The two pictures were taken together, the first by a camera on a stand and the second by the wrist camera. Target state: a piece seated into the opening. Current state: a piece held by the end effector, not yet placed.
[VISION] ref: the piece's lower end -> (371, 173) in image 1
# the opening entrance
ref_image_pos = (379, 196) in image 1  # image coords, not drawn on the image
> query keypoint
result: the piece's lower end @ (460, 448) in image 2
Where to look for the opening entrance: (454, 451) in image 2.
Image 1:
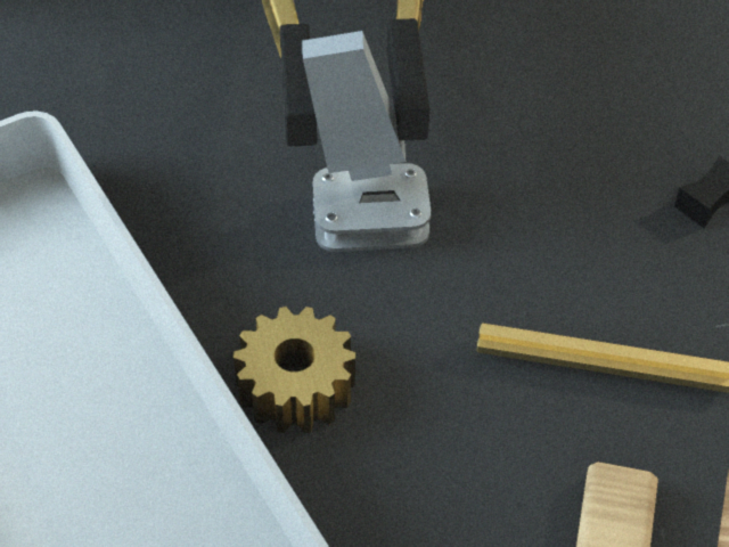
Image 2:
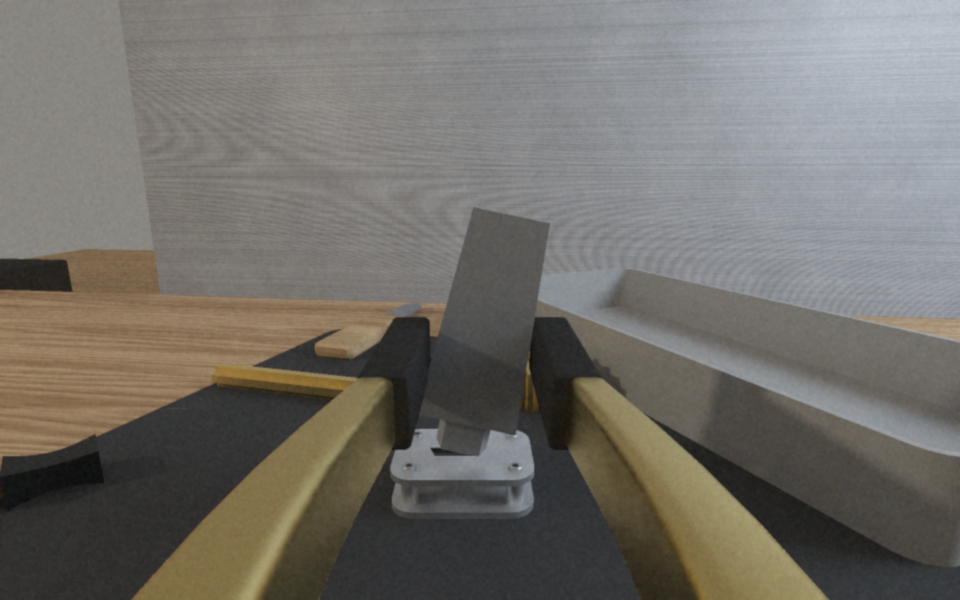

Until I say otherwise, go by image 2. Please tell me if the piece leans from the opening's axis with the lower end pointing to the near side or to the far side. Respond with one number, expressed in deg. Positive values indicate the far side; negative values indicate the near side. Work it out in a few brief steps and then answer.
If it were straight, the piece would be seen about 61° from end-on
It's seen about 63° from end-on
Its top leans 63 - 61 = 2° to the far side, so its lower end points to the near side
=> -2
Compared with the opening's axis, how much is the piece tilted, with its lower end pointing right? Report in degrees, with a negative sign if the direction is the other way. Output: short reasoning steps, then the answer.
Lower end at (460, 448)
50 mm back along its center line: (497, 278)
If it were straight, that would be at (458, 275)
The difference has a component of 39.2 px right
At about 3.79 px/mm, that's 39.2 / 3.79 = 10.3 mm
Its top leans asin(10.3 / 50) = 12° that way, so its lower end points left
=> -12
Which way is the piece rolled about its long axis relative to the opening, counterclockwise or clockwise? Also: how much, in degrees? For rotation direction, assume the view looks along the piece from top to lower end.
3 degrees clockwise
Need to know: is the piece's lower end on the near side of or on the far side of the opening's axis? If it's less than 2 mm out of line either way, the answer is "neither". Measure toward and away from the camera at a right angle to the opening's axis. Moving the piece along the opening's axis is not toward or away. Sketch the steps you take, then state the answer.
Image 2: lower end at (460, 448), opening at (454, 451)
Image 1: lower end at (371, 173), opening at (379, 196)
Let g be the gap along the axis, d the offset away from image 2's camera, and s the offset to the right in image 2
s ≈ 1.8 mm
In image 2 it looks 0.7 mm out along the axis: 0.87 g + 0.49 d = 0.7
In image 1 it looks 8.3 mm out along the axis: 0.65 g - 0.75 d - 0.12 s = 8.3
Solving: g = 4.8 mm, d = -7.2 mm
=> Near side
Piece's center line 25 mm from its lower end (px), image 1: (358, 128)
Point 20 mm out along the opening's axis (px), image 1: (380, 158)
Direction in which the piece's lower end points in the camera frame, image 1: [0.19, 0.56, 0.81]
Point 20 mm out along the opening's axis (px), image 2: (453, 389)
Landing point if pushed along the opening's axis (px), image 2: (460, 464)
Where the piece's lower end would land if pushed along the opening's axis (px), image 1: (371, 182)
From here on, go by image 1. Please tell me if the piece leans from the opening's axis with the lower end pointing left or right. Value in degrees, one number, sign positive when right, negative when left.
12
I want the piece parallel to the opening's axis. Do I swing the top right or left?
Right
